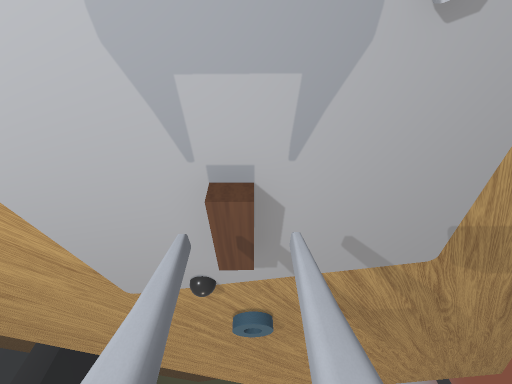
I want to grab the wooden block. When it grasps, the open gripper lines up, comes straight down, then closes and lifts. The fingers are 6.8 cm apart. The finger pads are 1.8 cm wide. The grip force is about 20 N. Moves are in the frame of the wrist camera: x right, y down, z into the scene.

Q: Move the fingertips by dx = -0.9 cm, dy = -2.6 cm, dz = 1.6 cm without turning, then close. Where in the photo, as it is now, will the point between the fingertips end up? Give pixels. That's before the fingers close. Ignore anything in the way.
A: [230, 199]

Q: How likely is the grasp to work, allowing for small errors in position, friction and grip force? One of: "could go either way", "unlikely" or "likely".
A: could go either way
